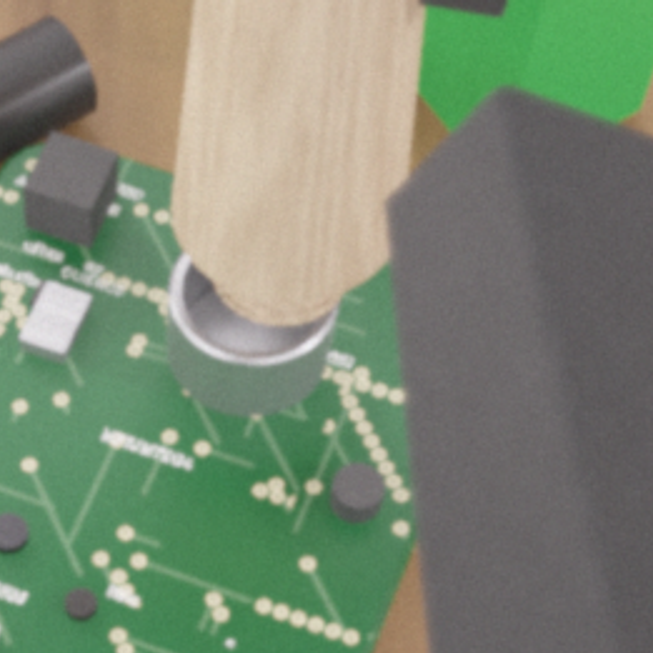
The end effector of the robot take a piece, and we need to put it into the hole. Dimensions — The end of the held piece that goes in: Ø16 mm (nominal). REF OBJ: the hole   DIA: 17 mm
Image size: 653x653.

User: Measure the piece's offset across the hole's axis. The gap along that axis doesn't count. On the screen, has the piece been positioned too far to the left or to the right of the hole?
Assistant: It has been positioned too far to the right.
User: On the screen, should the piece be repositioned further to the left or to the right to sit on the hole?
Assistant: It should be repositioned further to the left.
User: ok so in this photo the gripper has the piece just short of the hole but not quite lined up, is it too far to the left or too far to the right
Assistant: too far to the right
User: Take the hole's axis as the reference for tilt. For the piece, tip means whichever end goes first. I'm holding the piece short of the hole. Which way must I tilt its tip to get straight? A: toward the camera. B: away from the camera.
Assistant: B
